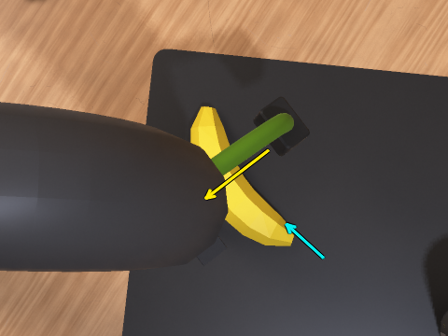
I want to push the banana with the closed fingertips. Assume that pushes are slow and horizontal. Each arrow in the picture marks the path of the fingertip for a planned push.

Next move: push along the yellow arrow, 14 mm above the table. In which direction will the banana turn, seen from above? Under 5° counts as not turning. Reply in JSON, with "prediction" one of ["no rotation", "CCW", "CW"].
{"prediction": "CCW"}
